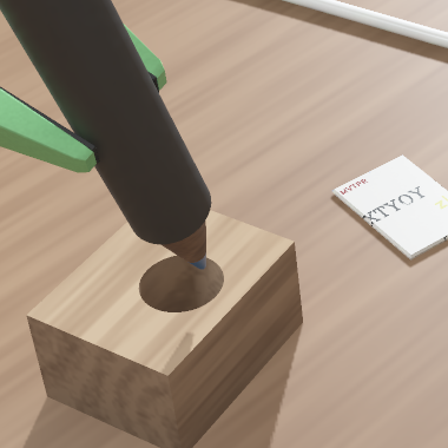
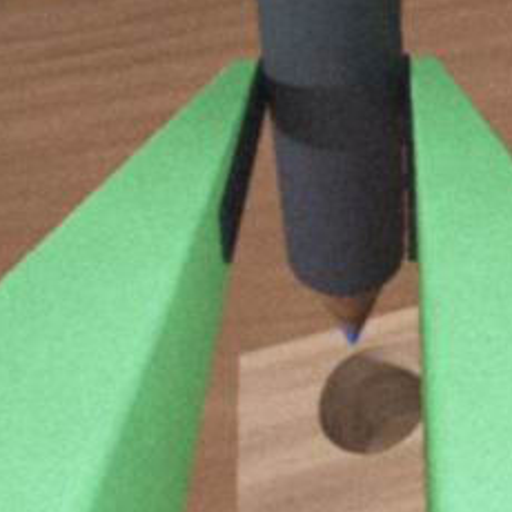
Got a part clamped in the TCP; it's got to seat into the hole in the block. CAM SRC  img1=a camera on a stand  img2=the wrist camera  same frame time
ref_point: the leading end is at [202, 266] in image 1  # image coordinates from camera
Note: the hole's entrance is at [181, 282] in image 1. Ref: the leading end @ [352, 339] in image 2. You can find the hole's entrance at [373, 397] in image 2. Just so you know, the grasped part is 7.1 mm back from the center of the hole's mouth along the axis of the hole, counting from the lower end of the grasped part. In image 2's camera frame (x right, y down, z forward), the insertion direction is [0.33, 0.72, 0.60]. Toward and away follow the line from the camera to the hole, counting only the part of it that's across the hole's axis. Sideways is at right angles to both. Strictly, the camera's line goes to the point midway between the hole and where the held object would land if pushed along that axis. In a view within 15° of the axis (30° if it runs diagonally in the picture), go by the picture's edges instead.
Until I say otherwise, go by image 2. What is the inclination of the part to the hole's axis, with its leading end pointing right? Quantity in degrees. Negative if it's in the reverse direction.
-16
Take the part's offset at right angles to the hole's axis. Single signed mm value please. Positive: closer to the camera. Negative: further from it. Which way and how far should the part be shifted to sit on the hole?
6
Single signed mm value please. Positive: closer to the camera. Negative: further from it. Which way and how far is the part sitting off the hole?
-6
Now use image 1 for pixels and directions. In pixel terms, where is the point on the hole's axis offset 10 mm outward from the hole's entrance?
[175, 248]
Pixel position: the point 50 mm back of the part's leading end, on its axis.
[124, 126]
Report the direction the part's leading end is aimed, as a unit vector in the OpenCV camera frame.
[0.16, 0.60, 0.78]
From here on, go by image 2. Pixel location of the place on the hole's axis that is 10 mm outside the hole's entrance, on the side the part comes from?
[351, 363]
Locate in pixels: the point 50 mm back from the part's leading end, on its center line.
[336, 104]
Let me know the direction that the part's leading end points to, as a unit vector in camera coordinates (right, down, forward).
[0.04, 0.78, 0.63]
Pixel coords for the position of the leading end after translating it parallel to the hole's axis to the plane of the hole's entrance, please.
[367, 363]
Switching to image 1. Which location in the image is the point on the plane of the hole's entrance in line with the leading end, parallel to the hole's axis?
[206, 290]
